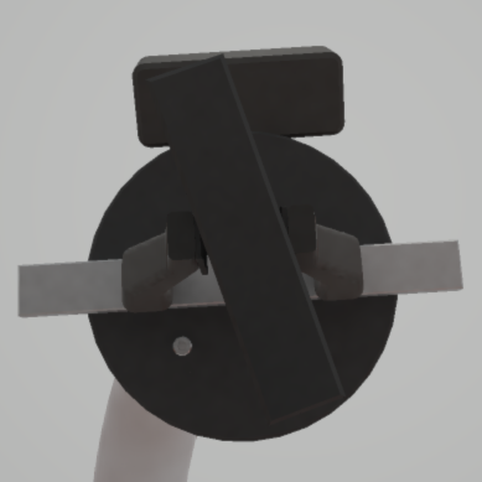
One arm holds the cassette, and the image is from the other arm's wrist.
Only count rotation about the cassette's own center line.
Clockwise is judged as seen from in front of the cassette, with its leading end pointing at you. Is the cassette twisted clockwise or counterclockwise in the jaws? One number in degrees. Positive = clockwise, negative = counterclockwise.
-16
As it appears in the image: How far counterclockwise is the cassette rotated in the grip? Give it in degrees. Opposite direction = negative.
+16
